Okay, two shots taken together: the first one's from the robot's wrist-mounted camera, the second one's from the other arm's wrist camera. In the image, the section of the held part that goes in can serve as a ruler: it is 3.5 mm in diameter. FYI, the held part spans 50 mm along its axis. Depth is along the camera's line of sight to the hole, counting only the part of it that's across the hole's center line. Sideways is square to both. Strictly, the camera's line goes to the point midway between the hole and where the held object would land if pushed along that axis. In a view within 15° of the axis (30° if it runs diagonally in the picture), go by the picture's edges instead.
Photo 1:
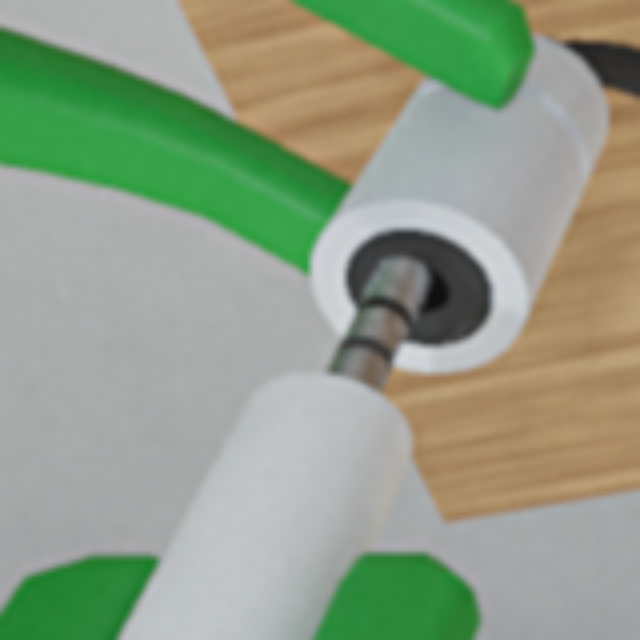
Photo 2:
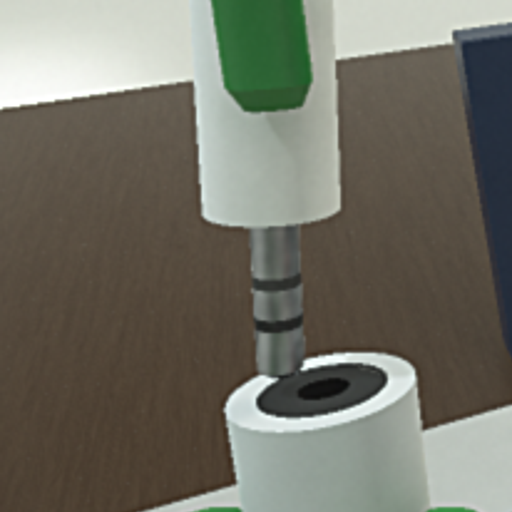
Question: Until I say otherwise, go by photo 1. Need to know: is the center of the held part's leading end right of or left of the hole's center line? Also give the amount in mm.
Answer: left, 1.3 mm
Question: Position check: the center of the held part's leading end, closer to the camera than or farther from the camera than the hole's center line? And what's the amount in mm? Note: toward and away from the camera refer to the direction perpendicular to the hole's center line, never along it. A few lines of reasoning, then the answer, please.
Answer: Photo 1: tip at (406, 272), hole at (419, 288)
Photo 2: tip at (281, 372), hole at (323, 389)
Let g be the gap along the axis, d the offset away from photo 1's camera, and s the offset to the right in photo 1
s ≈ -1.3 mm
In photo 1 it looks -0.6 mm out along the axis: 0.67 g + 0.74 d + 0.01 s = -0.6
In photo 2 it looks 2.0 mm out along the axis: 0.91 g - 0.23 d + 0.33 s = 2.0
Solving: g = 2.0 mm, d = -2.6 mm
=> closer, 2.6 mm
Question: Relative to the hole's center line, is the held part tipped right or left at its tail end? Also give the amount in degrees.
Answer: right, 3 degrees
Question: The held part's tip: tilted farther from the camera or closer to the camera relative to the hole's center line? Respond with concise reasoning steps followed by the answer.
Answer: If it were straight, the held part would be seen about 42° from end-on
It's seen about 46° from end-on
Its tail end leans 46 - 42 = 4° farther from the camera, so its tip points closer to the camera
=> closer
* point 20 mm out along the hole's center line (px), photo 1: (301, 505)
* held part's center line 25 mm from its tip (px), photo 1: (254, 587)
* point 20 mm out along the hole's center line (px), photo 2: (291, 159)
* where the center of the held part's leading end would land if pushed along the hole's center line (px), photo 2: (284, 394)
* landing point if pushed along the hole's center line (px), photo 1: (416, 253)
